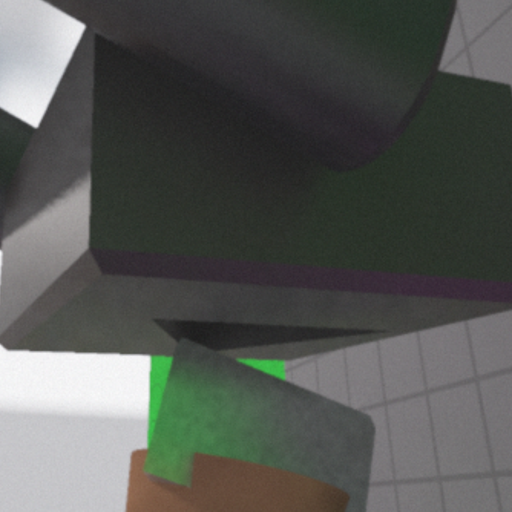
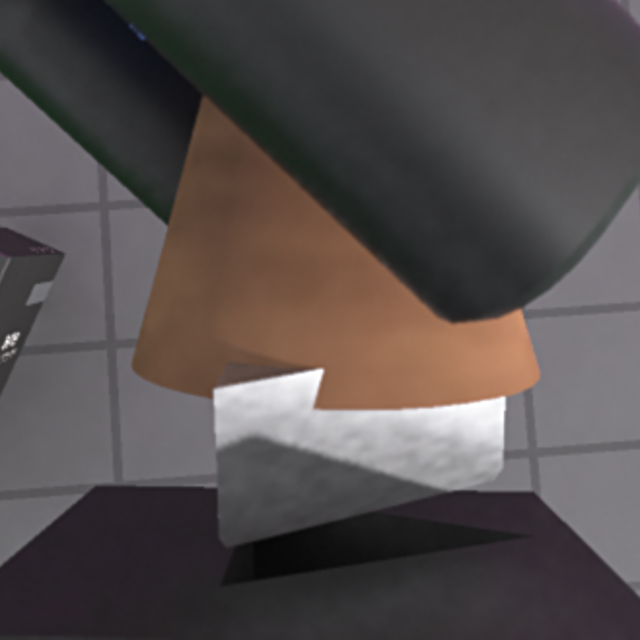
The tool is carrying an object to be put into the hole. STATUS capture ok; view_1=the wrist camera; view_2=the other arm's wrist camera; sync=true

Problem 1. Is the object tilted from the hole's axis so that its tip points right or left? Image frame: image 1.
Right
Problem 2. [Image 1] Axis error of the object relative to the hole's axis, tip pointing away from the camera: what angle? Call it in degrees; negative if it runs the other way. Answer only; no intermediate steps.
8.4
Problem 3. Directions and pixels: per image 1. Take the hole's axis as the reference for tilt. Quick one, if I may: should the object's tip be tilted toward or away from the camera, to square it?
Toward
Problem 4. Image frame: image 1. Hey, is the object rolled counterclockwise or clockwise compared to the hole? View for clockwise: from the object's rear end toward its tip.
Clockwise
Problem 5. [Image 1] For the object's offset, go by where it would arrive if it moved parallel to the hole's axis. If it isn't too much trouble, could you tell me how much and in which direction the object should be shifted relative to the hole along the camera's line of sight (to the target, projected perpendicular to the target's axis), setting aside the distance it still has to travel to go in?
0.6 mm away from the camera
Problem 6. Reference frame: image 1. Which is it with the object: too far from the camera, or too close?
Too close to the camera, 0.6 mm.
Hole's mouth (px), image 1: (244, 336)
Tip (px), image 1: (245, 382)
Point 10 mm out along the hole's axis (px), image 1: (250, 429)
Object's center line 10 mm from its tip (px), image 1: (225, 477)
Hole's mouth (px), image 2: (337, 533)
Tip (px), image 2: (331, 472)
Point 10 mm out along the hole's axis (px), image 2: (336, 413)
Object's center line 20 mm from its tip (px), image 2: (329, 246)
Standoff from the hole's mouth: 5.1 mm
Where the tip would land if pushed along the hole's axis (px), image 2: (331, 534)
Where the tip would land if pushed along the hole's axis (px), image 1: (243, 335)
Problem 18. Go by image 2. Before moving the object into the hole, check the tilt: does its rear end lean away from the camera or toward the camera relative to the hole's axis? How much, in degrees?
Toward, 17.4°
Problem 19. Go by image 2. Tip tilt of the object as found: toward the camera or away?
As found, the tip is tilted 17.4° away from the camera.
